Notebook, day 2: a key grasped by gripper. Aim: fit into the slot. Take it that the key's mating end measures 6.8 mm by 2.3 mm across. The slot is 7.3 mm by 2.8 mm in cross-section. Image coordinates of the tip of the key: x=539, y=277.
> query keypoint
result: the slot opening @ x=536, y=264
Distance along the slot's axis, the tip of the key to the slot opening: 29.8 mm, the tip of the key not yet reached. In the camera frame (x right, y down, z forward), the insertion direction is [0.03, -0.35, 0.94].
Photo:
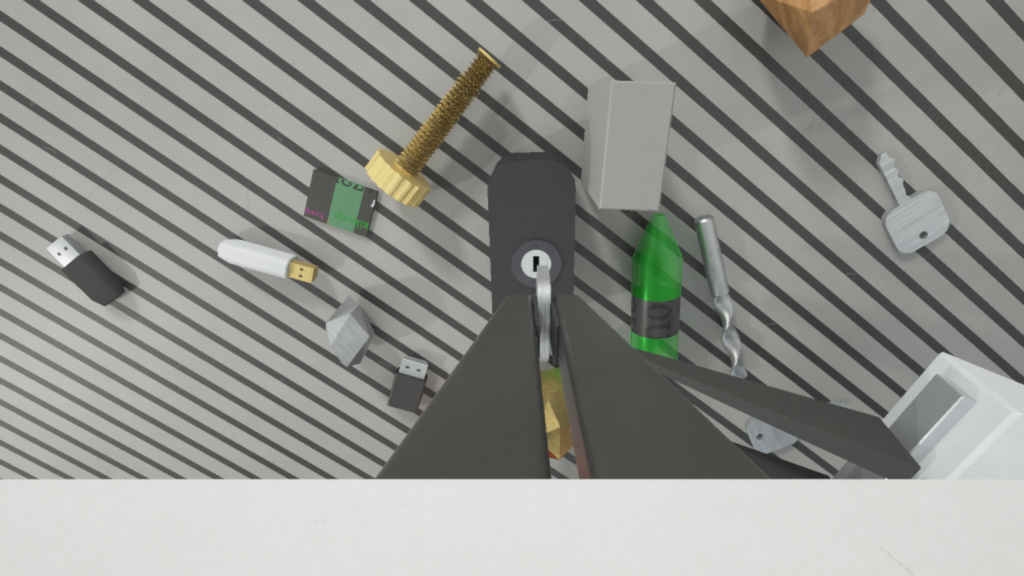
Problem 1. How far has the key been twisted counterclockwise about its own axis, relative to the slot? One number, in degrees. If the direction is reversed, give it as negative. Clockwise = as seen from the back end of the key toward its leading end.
-1
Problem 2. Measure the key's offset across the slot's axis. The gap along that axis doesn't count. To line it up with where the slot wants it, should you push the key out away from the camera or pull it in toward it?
Push out
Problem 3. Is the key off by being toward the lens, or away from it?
Toward the lens, 4 mm.
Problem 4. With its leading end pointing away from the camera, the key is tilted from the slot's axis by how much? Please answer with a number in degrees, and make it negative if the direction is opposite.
4
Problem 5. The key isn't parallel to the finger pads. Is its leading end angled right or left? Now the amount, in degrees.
Right, 2°
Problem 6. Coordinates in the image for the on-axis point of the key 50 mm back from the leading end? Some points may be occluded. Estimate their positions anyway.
x=543, y=324
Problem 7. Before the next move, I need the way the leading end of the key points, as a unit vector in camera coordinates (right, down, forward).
[0.03, -0.28, 0.96]
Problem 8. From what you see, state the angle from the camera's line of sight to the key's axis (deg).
15°
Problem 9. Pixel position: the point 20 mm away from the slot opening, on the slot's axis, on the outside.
x=537, y=279
